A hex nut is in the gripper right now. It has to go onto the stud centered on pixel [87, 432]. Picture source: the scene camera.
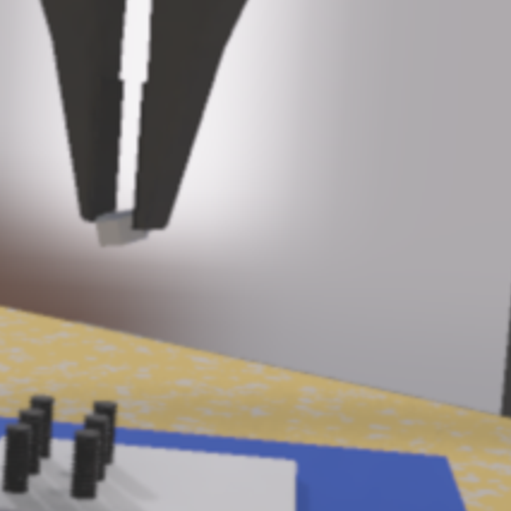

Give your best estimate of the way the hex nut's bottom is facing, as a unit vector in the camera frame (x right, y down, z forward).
[0.19, 0.96, 0.21]

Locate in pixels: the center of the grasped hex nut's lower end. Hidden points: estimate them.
(125, 239)

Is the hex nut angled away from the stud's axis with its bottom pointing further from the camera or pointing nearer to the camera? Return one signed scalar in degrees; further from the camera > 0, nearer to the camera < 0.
5

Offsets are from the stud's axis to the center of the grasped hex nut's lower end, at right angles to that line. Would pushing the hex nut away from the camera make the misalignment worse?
No

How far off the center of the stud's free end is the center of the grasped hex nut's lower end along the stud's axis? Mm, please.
41.9 mm

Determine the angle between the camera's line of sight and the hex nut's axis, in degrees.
79

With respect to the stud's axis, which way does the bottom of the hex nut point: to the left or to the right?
right

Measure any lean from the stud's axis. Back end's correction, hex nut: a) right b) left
a

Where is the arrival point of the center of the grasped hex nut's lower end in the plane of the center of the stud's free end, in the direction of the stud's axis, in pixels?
(111, 447)

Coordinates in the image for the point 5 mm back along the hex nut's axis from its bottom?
(120, 215)

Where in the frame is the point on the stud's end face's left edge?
(73, 431)
